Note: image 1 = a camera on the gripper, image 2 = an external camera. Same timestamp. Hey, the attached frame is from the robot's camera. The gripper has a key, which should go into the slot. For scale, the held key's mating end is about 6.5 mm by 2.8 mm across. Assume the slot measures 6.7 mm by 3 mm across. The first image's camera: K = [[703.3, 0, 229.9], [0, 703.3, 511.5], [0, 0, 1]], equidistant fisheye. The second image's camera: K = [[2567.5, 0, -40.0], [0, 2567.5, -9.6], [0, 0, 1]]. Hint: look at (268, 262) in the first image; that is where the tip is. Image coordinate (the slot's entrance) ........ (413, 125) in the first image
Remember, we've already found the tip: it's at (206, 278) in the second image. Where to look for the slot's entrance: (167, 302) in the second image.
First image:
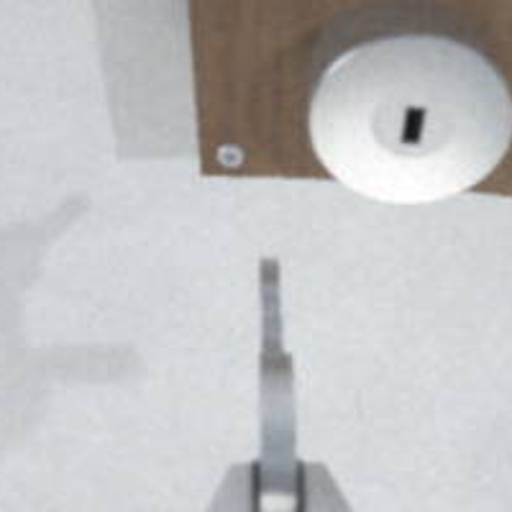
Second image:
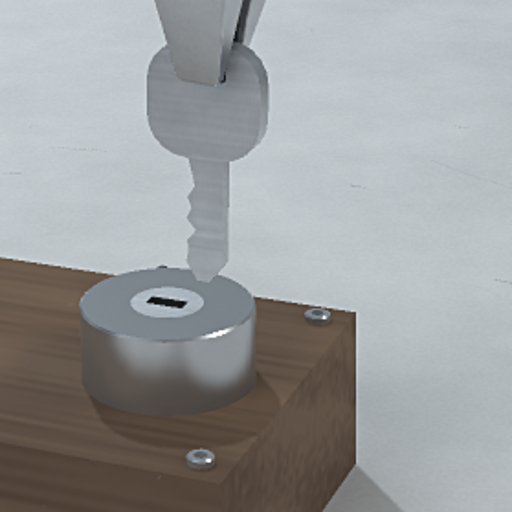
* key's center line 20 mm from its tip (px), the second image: (206, 159)
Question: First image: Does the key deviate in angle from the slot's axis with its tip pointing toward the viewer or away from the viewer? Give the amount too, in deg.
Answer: 1° toward
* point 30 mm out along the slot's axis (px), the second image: (163, 138)
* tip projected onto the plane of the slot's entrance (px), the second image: (207, 365)
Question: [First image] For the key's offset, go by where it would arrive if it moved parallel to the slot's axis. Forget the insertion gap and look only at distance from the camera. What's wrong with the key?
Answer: Too far from the camera.
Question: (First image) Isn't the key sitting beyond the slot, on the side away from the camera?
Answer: Yes
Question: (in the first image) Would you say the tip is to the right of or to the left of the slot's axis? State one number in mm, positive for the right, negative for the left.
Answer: -22
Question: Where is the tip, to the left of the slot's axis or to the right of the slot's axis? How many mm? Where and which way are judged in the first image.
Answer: 22 mm left
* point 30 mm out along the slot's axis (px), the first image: (443, 267)
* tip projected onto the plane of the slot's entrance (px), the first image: (270, 196)
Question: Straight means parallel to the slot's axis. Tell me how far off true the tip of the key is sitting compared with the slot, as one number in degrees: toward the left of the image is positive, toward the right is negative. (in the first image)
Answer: 3°
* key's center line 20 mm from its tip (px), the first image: (272, 373)
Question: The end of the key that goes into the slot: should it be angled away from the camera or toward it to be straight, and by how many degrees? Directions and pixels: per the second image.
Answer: Away from the camera, 3°
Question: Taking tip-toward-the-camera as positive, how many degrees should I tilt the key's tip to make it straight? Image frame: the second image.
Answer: -3 degrees
